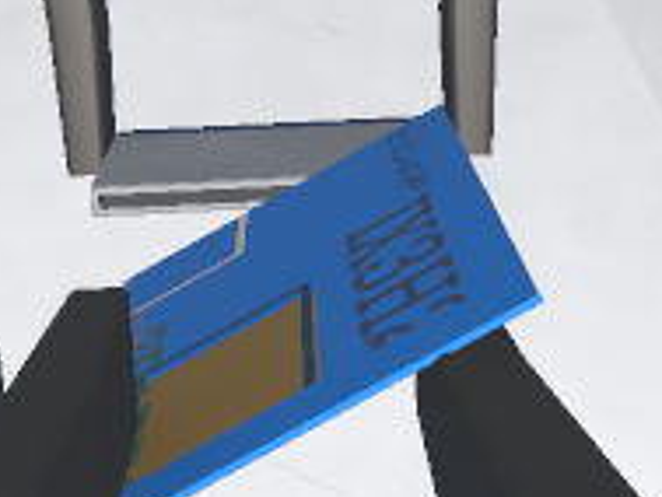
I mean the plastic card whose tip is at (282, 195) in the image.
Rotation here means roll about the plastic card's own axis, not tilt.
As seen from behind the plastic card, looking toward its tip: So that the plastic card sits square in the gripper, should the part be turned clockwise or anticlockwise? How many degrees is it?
clockwise, 27°

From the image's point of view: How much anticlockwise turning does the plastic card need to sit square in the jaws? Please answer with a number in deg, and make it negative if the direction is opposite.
-27
